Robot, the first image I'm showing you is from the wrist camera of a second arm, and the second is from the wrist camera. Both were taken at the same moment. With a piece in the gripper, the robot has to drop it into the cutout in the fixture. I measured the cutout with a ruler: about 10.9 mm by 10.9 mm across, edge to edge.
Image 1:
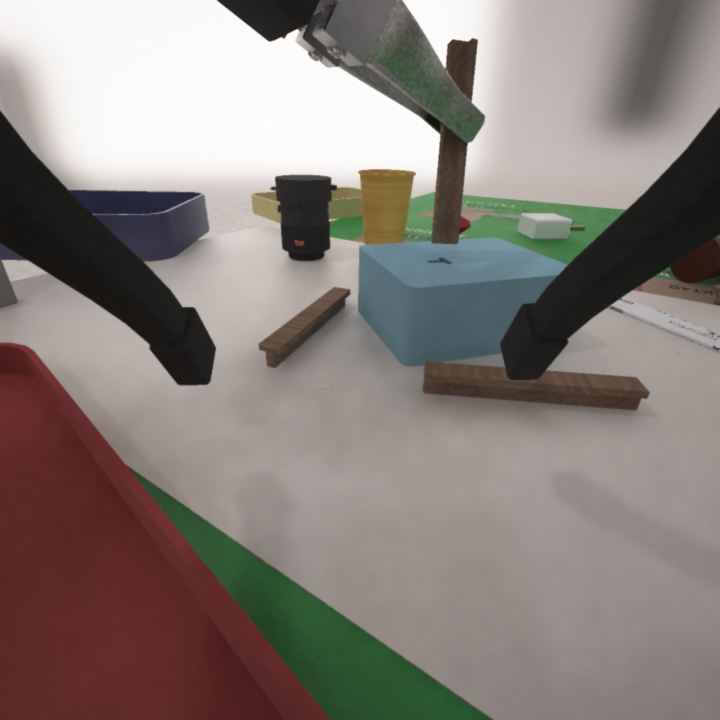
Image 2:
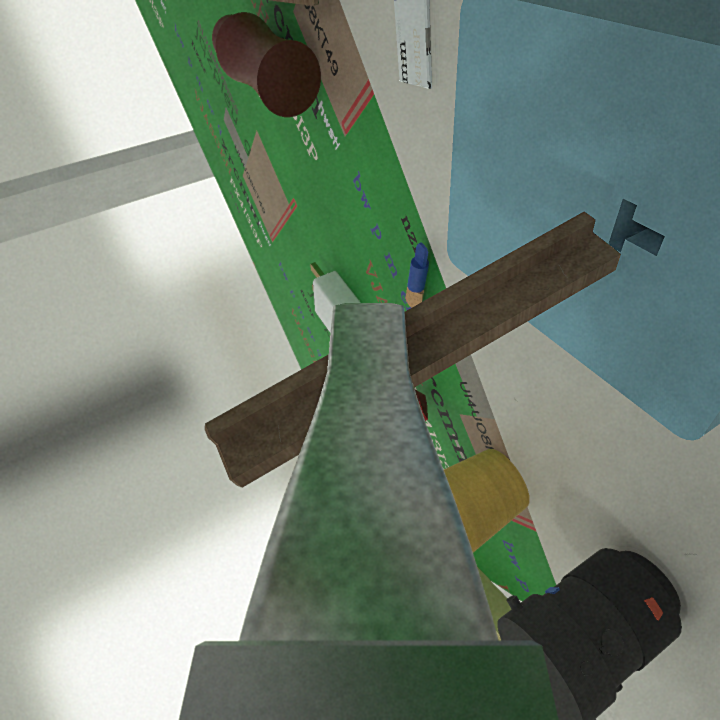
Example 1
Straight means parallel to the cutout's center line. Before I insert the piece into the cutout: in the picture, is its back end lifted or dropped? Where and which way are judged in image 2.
Dropped
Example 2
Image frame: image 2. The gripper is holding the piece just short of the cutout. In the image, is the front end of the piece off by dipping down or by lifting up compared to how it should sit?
up
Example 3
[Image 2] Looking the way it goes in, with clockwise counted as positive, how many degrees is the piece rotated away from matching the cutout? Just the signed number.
+6
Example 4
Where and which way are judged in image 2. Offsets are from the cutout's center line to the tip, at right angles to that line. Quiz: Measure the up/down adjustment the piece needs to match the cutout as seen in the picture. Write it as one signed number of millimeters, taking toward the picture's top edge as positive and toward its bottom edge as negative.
-1 mm
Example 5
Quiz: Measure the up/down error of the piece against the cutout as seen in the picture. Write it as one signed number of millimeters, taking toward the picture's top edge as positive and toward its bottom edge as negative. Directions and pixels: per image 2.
+1 mm
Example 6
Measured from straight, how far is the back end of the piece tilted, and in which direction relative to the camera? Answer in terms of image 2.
11°, away from the camera
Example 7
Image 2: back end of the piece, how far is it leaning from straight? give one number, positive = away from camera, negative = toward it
+11°
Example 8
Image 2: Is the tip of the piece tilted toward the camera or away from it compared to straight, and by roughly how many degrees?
Toward the camera, 11°
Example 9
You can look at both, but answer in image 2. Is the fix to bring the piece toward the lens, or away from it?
Toward the lens, 1 mm.
